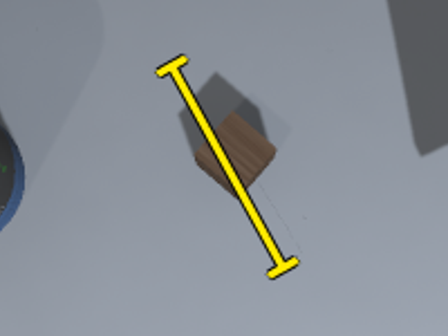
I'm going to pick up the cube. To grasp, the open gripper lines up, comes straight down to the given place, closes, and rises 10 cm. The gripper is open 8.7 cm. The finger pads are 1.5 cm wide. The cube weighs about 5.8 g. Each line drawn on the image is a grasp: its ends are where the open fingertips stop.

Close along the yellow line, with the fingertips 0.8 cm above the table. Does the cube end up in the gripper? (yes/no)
yes
